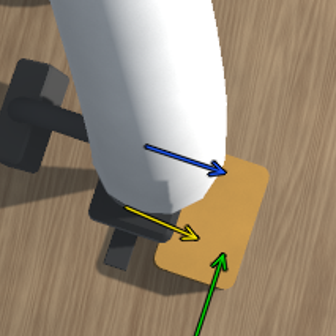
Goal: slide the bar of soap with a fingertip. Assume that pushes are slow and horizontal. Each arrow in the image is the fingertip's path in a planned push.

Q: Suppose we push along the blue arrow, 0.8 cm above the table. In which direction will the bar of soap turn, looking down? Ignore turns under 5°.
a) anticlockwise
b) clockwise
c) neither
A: b
